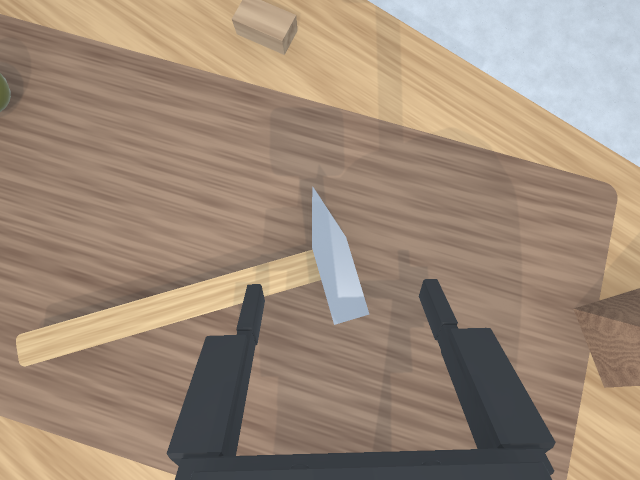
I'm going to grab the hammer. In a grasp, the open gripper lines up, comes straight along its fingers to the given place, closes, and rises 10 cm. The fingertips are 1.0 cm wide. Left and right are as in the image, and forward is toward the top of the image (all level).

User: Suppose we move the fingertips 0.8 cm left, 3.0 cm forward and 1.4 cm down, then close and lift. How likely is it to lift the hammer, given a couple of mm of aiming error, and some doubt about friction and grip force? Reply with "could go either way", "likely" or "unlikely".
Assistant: could go either way
